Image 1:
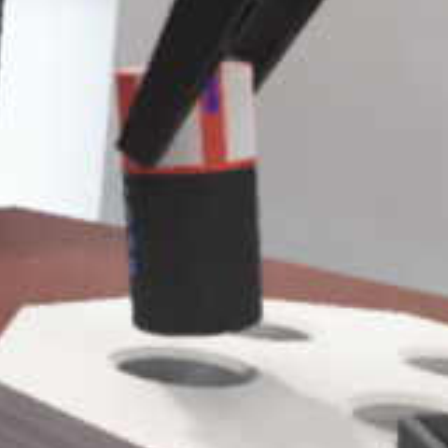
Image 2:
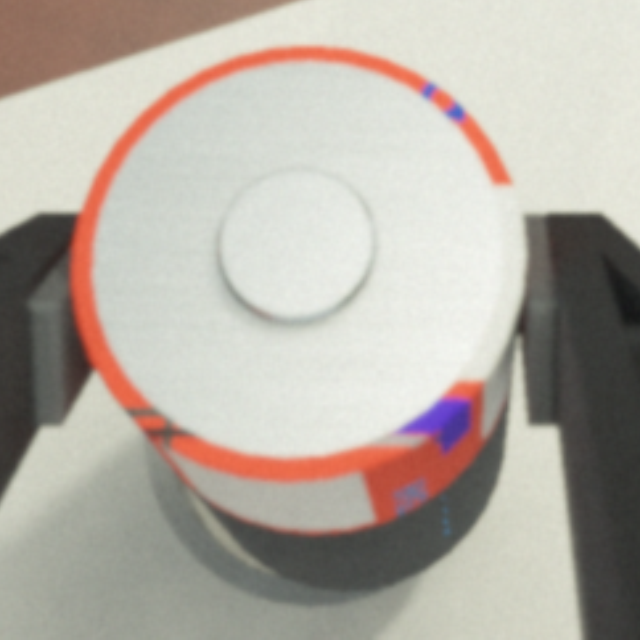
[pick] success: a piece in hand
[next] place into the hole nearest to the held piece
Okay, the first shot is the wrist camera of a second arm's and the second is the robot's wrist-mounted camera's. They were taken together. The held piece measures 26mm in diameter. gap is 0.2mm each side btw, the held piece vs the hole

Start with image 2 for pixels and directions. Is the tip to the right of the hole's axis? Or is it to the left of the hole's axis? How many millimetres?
2.7 mm right
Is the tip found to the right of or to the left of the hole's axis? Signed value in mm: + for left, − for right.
-2.7
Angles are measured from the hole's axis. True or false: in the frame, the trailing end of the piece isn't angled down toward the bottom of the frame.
True
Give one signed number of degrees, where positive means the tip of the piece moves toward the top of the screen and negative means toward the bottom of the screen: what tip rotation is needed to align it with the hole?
7
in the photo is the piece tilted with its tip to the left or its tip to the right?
right
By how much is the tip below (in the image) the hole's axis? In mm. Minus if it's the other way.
1.1
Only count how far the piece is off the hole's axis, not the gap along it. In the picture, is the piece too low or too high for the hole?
It's too low in the picture.
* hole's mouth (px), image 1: (182,365)
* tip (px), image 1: (197,320)
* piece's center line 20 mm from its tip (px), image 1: (192,221)
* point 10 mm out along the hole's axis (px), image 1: (188,316)
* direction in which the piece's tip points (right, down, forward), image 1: [0.08, 0.97, 0.23]
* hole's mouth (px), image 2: (317,424)
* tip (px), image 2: (352,429)
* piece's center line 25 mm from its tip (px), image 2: (330,356)
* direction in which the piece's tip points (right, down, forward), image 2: [0.00, 0.43, 0.90]
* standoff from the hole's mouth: 8.8 mm
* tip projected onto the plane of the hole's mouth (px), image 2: (348,437)
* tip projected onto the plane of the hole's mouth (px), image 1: (192,363)
